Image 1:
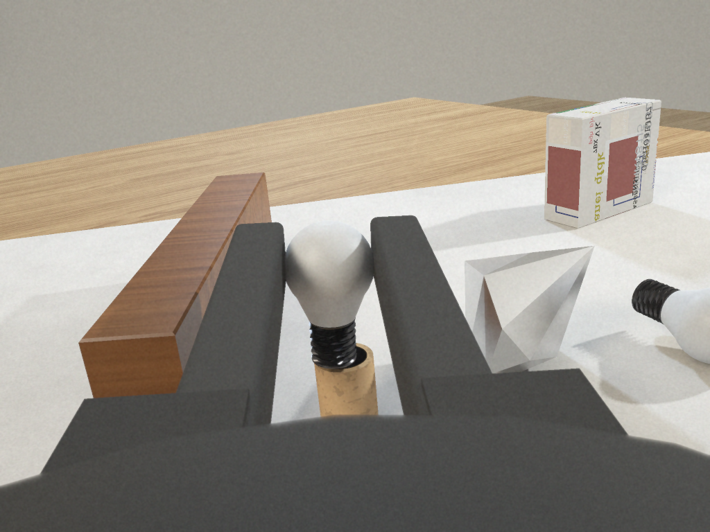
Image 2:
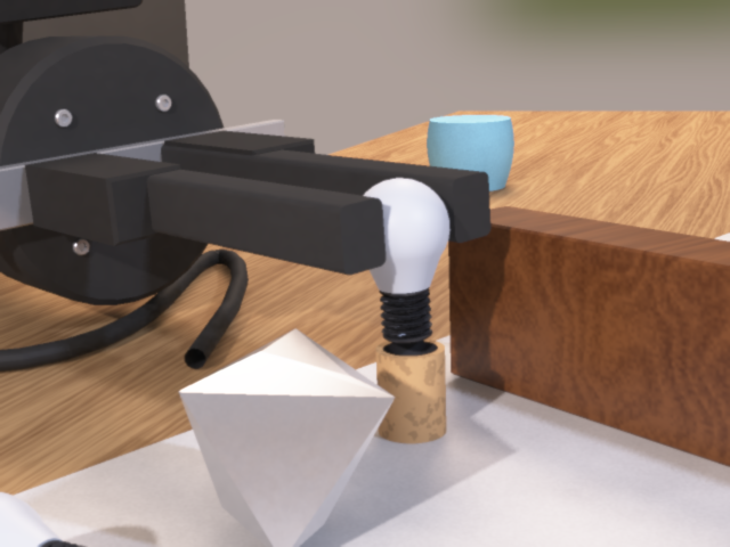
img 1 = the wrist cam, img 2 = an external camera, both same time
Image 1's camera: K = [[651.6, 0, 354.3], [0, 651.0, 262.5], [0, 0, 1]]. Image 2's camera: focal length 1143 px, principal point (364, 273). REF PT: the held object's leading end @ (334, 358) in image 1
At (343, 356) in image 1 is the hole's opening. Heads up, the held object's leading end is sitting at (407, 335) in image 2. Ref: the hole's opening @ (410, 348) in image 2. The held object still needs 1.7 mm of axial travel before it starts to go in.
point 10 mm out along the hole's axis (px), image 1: (340, 322)
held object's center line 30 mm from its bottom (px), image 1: (328, 249)
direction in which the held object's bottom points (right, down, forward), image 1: [0.04, 0.93, 0.37]
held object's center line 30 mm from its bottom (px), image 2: (399, 209)
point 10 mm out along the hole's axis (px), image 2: (409, 305)
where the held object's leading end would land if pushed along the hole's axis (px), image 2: (407, 342)
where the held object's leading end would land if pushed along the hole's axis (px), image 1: (334, 364)
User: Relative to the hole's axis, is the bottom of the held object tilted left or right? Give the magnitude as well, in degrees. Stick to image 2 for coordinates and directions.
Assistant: right, 2 degrees
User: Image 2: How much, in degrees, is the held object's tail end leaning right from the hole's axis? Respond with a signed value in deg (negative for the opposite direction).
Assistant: -2
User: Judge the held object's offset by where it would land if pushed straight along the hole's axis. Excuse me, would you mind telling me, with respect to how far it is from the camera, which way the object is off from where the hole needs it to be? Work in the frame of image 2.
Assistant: Too far from the camera
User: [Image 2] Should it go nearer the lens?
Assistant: Yes
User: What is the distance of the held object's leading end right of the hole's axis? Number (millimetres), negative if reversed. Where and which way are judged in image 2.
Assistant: -0.6
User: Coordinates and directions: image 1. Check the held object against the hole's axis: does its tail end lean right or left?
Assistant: right
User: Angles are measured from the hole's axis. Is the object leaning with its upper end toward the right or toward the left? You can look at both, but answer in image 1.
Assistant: Its upper end is leaning toward the right.
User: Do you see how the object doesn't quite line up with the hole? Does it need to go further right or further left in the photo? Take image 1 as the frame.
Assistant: It needs to go further right.
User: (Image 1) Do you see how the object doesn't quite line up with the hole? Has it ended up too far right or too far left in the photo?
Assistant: It's ended up too far left.
